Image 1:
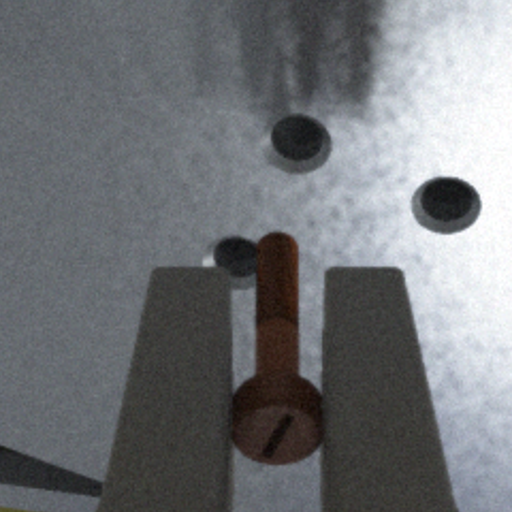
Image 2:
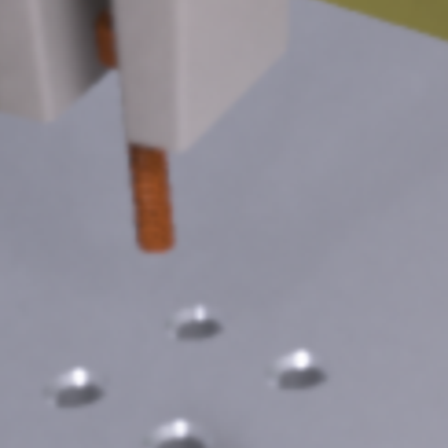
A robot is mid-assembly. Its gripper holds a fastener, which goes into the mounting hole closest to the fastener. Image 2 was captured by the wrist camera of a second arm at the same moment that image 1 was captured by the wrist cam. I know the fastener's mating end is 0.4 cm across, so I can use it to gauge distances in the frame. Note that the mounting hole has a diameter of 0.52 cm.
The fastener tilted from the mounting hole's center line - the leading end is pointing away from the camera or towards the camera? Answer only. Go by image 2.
away
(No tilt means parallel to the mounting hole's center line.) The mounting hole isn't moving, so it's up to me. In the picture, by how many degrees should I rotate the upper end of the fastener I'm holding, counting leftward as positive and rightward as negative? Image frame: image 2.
5°
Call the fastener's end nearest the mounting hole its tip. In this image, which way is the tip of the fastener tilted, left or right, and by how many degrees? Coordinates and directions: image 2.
Left, 5 degrees
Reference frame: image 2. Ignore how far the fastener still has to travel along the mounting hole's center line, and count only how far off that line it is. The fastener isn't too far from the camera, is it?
No, it isn't.
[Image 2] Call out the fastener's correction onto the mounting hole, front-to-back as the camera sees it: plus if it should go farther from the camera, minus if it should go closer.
+3.1 mm
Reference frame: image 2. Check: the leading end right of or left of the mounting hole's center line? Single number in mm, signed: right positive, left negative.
-2.7
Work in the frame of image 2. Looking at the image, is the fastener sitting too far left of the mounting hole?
Yes
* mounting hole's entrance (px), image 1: (295, 143)
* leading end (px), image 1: (277, 247)
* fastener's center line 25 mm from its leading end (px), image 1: (277, 435)
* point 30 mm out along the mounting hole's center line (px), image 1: (258, 339)
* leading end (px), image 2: (156, 244)
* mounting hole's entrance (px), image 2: (197, 323)
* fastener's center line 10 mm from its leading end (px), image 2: (147, 158)
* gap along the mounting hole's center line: 11.6 mm
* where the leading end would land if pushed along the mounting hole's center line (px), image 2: (175, 341)
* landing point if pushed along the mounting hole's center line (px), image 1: (290, 178)
